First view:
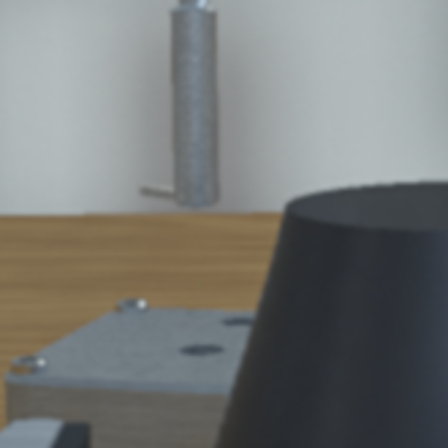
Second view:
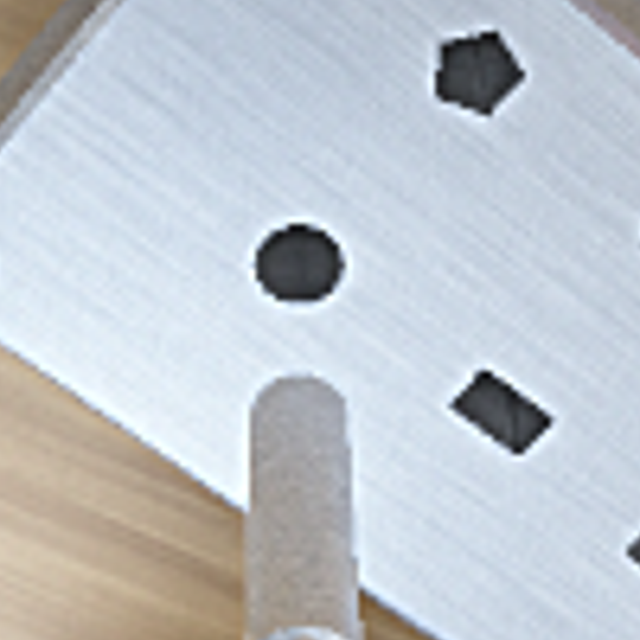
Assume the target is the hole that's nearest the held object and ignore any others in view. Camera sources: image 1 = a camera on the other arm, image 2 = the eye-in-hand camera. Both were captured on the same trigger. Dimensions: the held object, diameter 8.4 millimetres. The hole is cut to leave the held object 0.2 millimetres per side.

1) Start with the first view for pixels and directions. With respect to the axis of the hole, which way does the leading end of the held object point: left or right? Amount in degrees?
1° left
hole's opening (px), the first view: [201, 350]
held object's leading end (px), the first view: [196, 204]
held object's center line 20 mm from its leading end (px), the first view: [195, 96]
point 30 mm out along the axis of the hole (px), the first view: [196, 191]
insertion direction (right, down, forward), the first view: [0.01, 0.98, 0.18]
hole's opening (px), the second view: [299, 265]
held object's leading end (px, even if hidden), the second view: [299, 411]
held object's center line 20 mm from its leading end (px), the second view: [301, 546]
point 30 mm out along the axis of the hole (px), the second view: [299, 427]
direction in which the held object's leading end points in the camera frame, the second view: [-0.02, -0.43, 0.90]
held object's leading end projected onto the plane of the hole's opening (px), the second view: [299, 263]
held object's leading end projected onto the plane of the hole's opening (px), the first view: [200, 349]
